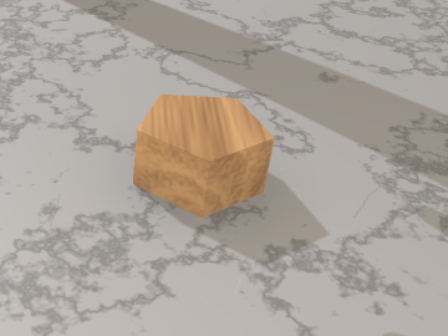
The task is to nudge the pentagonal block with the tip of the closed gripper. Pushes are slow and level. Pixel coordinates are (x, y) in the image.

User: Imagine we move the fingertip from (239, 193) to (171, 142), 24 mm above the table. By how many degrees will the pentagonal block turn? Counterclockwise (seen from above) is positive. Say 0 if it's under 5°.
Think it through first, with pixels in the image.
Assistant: In the image, it goes mostly left.
The center of mass is at (199, 149). Projected to the push's height, it's at (201, 134).
The push's line passes below the center of mass.
Pushing left, below the center of mass, turns it clockwise.
Answer: -37
